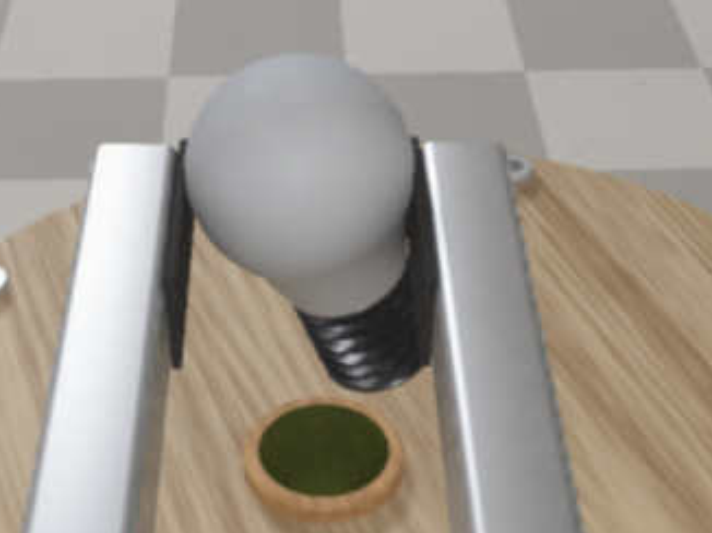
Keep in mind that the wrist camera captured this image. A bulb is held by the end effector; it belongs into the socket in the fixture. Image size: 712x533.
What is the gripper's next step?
Tilt the bulb's tail end 18.1° right and 8.9° away from the camera, pivoting on its leading end. Shift the bulb 6.4 mm left and 4.0 mm towards the camera. Then push it straight in.
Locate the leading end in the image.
(381, 347)
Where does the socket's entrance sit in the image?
(323, 449)
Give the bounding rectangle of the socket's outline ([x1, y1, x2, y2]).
[258, 404, 389, 497]
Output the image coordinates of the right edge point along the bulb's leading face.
(438, 337)
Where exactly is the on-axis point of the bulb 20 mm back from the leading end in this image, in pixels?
(326, 229)
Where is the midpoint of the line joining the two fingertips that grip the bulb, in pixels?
(299, 181)
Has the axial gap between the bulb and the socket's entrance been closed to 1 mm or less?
No
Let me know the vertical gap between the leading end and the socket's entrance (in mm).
12.4
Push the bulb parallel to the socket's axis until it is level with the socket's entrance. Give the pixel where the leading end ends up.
(378, 426)
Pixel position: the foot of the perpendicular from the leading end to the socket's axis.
(324, 370)
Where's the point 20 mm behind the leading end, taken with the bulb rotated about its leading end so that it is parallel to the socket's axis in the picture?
(386, 204)
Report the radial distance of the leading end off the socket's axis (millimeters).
7.6
